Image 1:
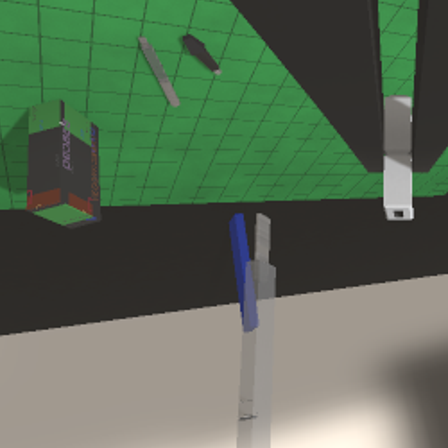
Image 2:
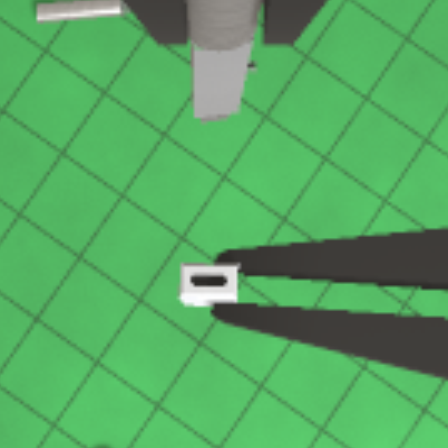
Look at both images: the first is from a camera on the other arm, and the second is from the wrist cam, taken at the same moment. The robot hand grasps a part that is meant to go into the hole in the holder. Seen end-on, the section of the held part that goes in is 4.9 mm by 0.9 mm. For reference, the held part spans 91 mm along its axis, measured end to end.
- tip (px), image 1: [263, 216]
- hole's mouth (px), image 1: [398, 214]
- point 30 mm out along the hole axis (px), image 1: [398, 381]
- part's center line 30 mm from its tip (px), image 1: [256, 382]
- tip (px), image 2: [214, 118]
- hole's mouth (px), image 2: [208, 280]
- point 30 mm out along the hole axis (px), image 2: [205, 260]
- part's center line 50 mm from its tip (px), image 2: [221, 40]
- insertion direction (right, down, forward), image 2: [0.02, 0.32, 0.95]
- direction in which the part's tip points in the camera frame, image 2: [-0.01, 0.26, 0.96]
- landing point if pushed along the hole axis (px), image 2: [214, 118]
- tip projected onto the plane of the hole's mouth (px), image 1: [263, 215]
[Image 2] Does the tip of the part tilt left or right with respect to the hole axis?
left
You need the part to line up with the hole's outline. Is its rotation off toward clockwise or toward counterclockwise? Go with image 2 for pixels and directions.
It's off toward counterclockwise.
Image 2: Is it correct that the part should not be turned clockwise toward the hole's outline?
No
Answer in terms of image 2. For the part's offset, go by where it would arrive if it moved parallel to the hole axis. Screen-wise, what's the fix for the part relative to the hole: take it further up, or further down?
Take it further down on the screen.
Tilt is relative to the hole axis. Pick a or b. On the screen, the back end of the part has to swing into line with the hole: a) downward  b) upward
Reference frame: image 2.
b
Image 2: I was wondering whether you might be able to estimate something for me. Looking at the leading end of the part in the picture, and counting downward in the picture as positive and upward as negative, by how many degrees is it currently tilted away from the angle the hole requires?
-3°
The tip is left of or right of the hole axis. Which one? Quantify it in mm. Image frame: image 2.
right, 1 mm
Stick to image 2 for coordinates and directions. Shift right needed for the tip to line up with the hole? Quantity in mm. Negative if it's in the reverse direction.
-1
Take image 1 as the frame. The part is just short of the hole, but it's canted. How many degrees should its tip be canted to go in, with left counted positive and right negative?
-3°
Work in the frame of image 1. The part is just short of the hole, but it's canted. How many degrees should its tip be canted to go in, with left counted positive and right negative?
-3°
